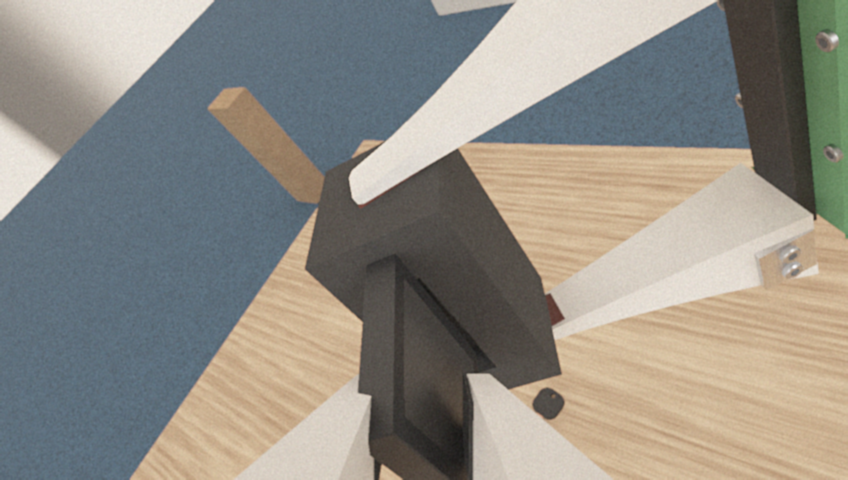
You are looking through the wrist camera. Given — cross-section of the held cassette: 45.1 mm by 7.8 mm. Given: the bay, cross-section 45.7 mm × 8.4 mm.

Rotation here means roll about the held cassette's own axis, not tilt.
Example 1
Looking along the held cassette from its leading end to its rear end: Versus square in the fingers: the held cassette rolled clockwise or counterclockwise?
Clockwise

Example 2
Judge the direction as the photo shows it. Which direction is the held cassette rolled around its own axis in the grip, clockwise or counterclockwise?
Counterclockwise
